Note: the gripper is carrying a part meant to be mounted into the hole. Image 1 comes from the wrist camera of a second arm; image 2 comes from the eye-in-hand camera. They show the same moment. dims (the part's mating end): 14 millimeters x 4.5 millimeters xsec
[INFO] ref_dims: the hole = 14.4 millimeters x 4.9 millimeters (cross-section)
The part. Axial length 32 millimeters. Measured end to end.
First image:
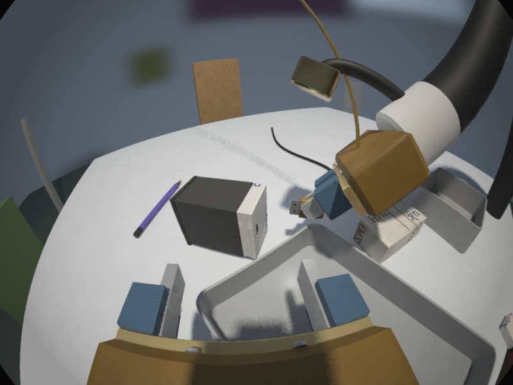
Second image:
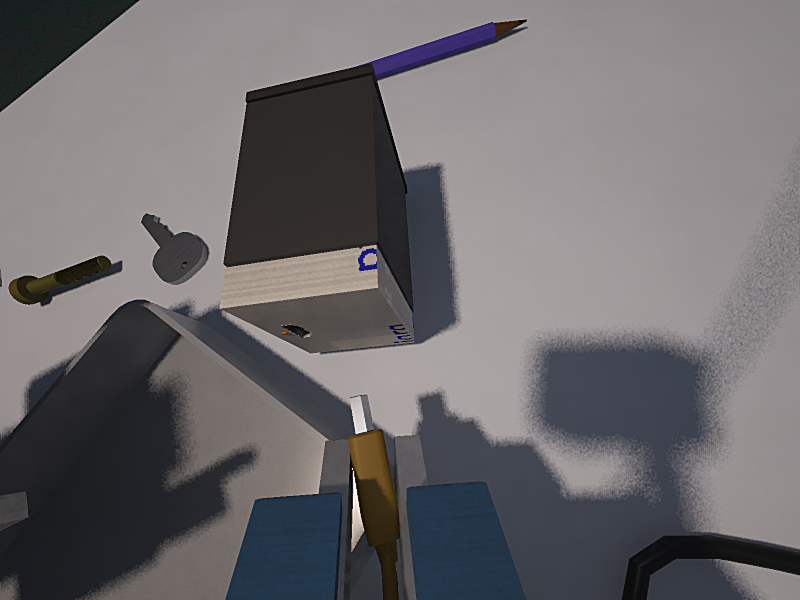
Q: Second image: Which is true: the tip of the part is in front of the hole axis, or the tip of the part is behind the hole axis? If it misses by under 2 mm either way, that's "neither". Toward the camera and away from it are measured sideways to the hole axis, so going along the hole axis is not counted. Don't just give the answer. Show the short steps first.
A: The second image: tip at (359, 397), hole at (299, 331)
The first image: tip at (290, 206), hole at (257, 230)
Let g be the gap along the axis, d the offset away from the second image's camera, and s the offset to the right in the second image
s ≈ 18.0 mm
In the second image it looks 17.5 mm out along the axis: 0.96 g + 0.29 d - 0.02 s = 17.5
In the first image it looks -26.7 mm across the axis (down is positive): 0.91 d - 0.42 s = -26.7
Solving: g = 25.0 mm, d = -21.0 mm
Final answer: In front
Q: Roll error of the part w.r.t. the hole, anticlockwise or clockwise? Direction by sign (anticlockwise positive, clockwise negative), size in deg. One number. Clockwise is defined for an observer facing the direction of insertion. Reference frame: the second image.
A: -16
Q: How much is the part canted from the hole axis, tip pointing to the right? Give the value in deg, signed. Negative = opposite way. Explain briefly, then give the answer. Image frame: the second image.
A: Tip at (359, 397)
30 mm back along its center line: (382, 523)
If it were straight, that would be at (360, 527)
The difference has a component of 21.4 px to the right
At about 4.18 px/mm, that's 21.4 / 4.18 = 5.1 mm
Its back end leans asin(5.1 / 30) = 10° that way, so its tip points to the left
Final answer: -10
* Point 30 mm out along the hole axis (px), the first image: (290, 235)
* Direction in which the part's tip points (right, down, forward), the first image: [-0.99, -0.09, 0.11]
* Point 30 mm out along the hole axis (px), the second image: (294, 425)
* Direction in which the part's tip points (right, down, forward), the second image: [-0.22, -0.92, 0.33]
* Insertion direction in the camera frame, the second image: [-0.06, -0.93, 0.37]
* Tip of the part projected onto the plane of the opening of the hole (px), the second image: (358, 310)
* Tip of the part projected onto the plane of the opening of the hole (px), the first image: (264, 202)
